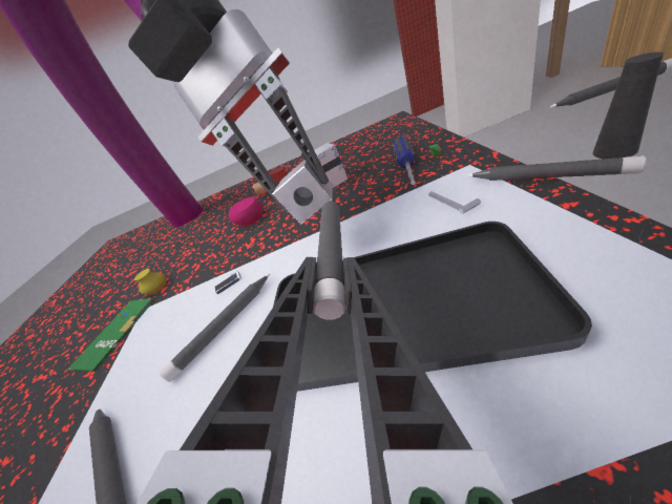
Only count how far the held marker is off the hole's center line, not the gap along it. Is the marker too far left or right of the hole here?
right

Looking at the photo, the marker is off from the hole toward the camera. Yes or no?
Yes

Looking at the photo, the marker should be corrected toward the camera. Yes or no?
No
